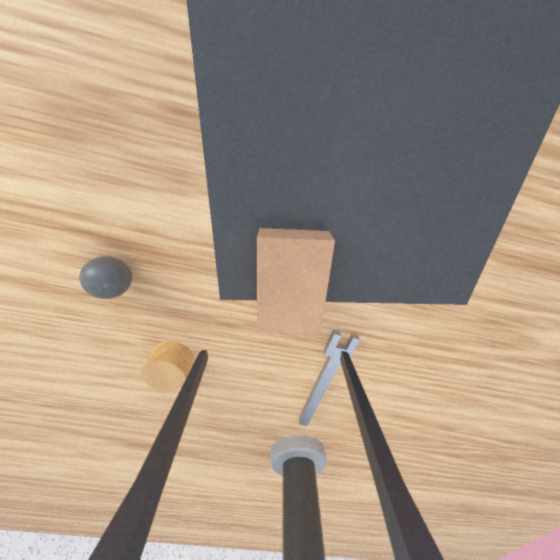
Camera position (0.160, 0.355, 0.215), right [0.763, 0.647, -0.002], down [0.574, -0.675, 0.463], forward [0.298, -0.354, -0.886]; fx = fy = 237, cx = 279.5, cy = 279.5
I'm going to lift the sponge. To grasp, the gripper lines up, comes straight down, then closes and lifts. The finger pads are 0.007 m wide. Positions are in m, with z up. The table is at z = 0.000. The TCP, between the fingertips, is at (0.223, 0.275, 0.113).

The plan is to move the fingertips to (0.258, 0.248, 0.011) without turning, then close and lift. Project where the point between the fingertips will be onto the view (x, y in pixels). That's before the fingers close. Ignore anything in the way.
(285, 312)

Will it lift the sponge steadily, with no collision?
Yes.
